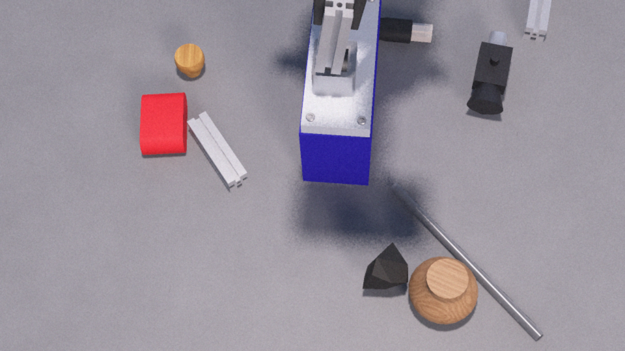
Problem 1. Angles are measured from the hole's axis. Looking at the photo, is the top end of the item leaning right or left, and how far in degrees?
Right, 6.6°

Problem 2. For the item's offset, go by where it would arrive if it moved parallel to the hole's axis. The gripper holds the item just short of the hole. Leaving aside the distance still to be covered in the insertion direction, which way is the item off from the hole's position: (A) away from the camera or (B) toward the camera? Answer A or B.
B

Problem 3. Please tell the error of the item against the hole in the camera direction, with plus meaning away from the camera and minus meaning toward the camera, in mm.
-8.2 mm

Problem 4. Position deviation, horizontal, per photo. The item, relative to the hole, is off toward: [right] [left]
Left
